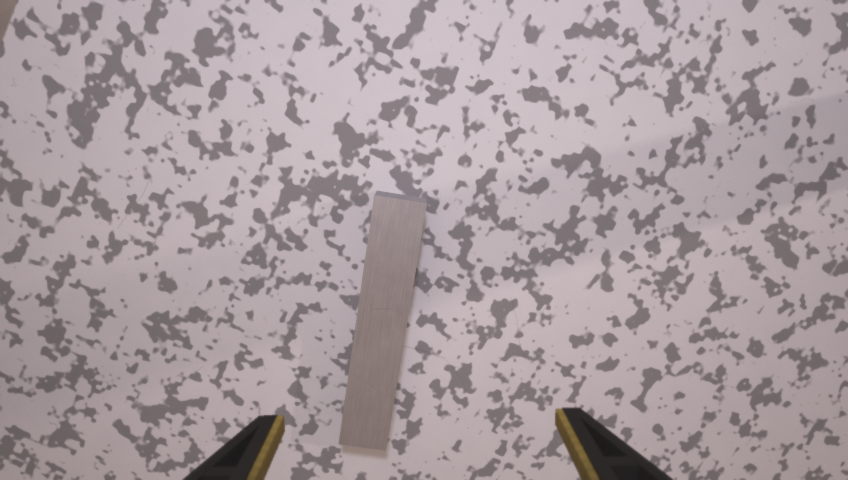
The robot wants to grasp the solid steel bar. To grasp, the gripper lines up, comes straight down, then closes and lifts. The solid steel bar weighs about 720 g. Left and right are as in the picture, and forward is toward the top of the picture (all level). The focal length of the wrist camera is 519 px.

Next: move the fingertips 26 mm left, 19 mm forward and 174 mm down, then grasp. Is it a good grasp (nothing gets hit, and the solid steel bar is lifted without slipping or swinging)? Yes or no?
No

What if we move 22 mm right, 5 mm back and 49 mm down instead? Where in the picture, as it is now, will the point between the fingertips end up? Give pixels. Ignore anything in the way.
(482, 353)

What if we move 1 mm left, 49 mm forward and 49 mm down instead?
(414, 196)

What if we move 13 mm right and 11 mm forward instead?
(473, 376)

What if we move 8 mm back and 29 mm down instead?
(419, 390)
